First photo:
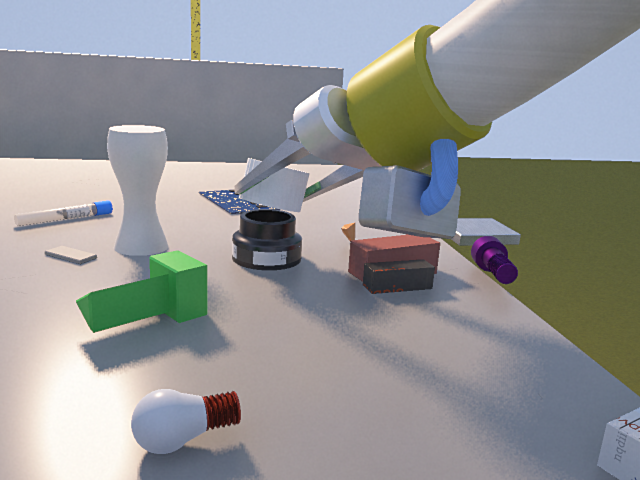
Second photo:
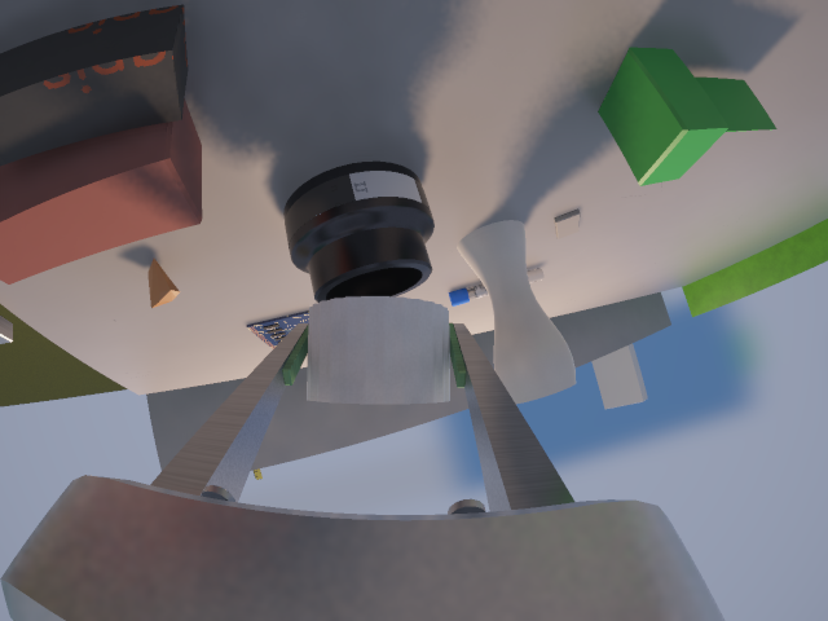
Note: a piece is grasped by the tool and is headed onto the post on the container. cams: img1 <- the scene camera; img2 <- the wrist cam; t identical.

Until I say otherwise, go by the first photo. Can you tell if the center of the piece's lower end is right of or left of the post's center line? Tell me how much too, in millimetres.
right, 1.0 mm
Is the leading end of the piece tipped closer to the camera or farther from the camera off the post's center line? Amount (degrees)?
closer, 10°
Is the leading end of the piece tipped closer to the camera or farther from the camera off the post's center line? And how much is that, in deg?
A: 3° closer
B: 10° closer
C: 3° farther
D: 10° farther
B
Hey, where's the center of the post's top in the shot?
[268, 215]
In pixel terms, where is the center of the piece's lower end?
[269, 204]
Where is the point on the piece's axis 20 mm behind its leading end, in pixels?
[276, 178]
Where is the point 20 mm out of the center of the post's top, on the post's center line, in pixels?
[268, 189]
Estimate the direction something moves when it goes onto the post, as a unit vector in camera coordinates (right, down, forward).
[-0.06, 0.95, 0.30]
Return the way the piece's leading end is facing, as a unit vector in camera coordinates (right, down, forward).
[-0.24, 0.96, 0.11]
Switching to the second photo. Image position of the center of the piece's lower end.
[379, 312]
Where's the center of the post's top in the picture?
[374, 287]
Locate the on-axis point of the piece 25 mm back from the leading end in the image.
[378, 387]
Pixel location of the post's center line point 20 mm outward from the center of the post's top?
[389, 343]
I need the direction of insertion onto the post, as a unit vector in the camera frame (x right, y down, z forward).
[-0.26, -0.94, 0.21]
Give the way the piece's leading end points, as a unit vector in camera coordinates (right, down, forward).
[0.00, -0.98, 0.19]
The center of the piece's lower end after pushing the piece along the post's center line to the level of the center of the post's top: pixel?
[372, 287]
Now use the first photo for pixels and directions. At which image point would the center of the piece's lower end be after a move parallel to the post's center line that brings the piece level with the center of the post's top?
[269, 216]
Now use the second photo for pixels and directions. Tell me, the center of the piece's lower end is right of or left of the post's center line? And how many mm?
left, 0.6 mm
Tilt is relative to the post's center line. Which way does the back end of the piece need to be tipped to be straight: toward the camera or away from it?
The back end needs to be tipped toward the camera.
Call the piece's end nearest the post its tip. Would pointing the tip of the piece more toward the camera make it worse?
Yes
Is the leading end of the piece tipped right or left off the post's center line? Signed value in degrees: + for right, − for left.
15
